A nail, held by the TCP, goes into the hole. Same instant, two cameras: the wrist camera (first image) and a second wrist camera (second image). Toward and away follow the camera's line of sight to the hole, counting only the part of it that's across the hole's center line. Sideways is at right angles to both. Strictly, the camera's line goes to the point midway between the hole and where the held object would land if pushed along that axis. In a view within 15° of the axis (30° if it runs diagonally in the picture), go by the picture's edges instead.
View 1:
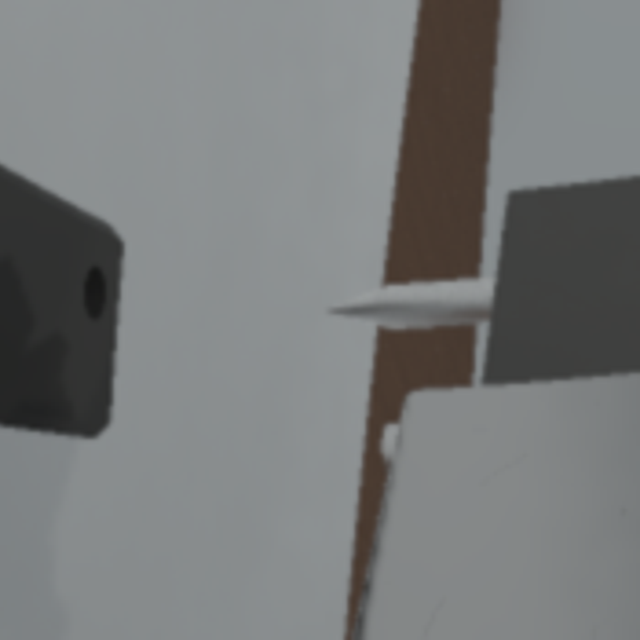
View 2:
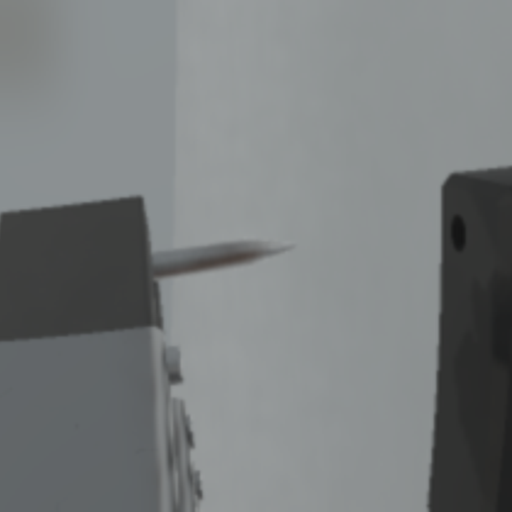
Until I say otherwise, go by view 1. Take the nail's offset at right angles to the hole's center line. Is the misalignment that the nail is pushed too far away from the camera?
Yes
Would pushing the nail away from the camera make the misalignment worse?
Yes
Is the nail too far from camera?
Yes
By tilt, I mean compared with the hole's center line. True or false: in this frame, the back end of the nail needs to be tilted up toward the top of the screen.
False
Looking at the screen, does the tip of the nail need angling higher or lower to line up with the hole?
Higher
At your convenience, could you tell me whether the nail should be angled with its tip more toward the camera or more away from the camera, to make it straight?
Toward
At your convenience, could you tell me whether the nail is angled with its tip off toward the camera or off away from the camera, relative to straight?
Away
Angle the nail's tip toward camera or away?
toward
